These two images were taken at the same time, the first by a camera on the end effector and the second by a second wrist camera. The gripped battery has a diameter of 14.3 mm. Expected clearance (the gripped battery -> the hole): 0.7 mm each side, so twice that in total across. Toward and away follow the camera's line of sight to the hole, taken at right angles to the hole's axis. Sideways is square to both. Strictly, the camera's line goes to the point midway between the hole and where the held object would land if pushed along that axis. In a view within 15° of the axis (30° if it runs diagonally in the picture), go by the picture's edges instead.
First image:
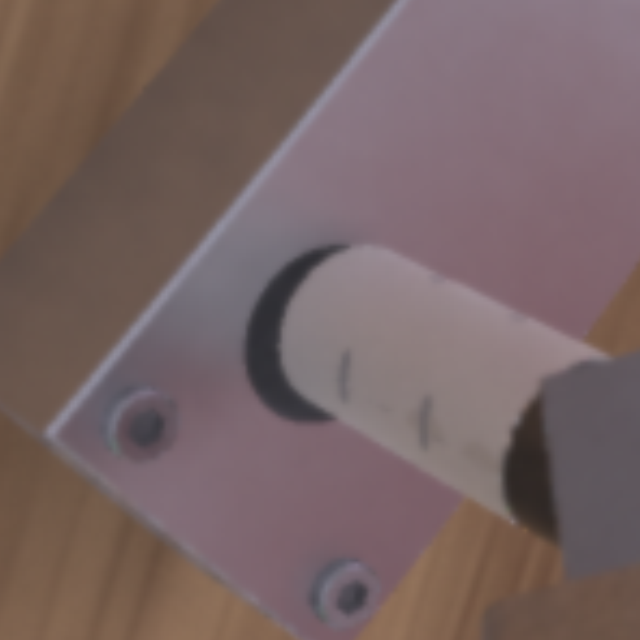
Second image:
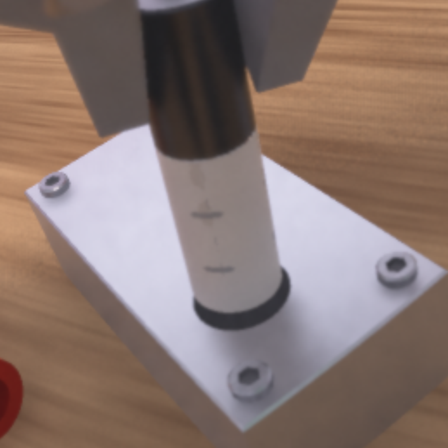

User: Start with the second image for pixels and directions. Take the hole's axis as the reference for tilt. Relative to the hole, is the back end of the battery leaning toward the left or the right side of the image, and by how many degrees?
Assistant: Toward the right side, 5 degrees

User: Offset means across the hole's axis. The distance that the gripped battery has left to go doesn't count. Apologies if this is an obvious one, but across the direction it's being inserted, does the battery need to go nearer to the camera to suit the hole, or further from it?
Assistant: nearer
